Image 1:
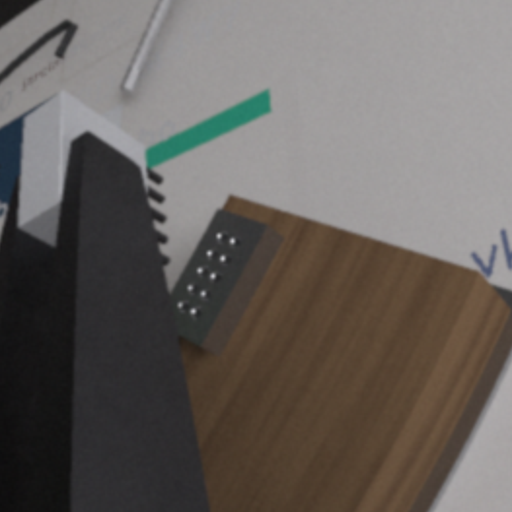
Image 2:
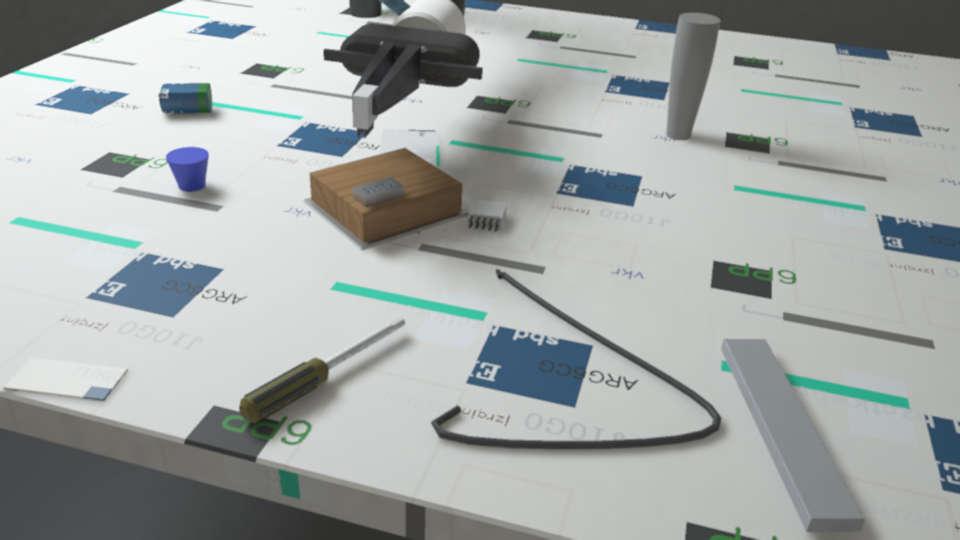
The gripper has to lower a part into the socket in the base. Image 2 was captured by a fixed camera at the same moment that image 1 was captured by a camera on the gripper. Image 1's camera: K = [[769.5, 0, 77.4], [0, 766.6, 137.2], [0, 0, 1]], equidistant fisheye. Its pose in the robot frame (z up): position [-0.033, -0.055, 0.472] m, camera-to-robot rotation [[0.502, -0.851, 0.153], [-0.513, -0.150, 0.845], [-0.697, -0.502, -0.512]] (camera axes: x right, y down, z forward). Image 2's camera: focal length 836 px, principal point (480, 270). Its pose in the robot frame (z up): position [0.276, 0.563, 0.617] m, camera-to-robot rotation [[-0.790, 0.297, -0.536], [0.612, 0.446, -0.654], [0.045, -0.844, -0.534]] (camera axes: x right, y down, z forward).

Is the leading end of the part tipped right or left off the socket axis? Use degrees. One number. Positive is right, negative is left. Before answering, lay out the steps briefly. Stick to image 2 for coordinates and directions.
Leading end at (365, 132)
30 mm back along its center line: (365, 93)
If it were straight, that would be at (364, 93)
The difference has a component of 1.2 px right
At about 1.41 px/mm, that's 1.2 / 1.41 = 0.9 mm
Its tail end leans asin(0.9 / 30) = 2° that way, so its leading end points left
Final answer: -2
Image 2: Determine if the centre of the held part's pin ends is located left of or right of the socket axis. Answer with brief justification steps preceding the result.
Leading end at (365, 132), socket at (378, 187)
Gap along the axis ≈ 37.6 mm
Pushed straight in, it lands at (366, 179)
Its miss has a component of 11.5 px left
Scale that way ≈ 1.34 px/mm
Offset = 11.5 / 1.34 = 8.6 mm
Final answer: left
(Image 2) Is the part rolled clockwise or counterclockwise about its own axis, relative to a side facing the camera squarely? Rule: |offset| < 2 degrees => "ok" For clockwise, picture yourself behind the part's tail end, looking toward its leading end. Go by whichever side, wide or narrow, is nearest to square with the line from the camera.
clockwise
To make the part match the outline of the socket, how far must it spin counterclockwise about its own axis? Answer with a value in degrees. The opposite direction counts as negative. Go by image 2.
-42
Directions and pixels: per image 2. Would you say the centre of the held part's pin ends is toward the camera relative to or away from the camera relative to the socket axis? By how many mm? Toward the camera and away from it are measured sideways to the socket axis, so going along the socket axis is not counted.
away, 13.7 mm
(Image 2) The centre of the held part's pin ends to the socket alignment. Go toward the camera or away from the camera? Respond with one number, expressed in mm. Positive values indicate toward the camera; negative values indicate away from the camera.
+13.7
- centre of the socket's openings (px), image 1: (210, 274)
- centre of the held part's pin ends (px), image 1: (153, 224)
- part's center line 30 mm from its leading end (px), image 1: (47, 159)
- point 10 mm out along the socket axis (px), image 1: (185, 258)
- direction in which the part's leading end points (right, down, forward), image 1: [0.71, 0.46, 0.53]
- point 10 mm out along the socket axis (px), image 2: (378, 175)
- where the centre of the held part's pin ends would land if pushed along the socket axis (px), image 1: (254, 292)
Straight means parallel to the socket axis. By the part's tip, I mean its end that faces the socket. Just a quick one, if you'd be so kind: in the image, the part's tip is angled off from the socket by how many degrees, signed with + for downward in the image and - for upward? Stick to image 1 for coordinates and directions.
-2°
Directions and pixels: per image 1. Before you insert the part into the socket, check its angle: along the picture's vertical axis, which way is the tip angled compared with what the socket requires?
Up
